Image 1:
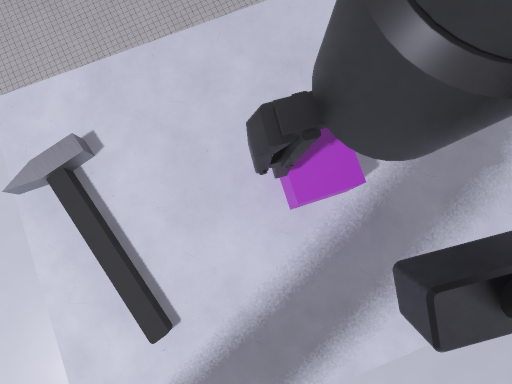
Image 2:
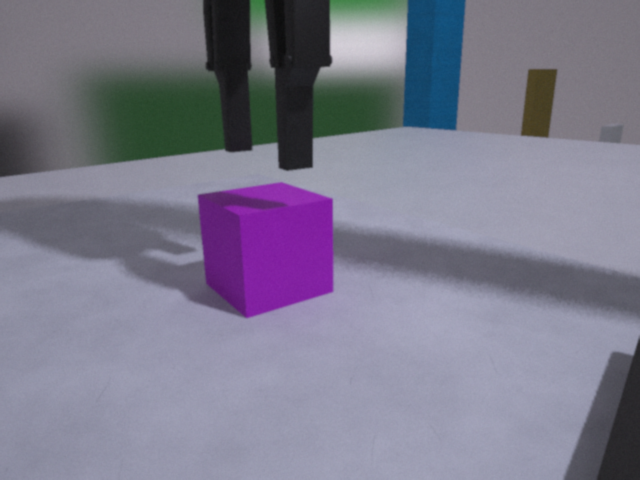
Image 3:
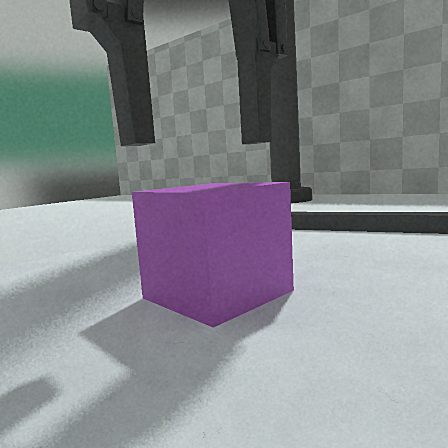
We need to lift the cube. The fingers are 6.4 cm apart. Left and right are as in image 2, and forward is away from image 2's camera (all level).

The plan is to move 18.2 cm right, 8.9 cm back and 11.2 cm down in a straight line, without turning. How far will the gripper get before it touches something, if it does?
About 4.5 cm
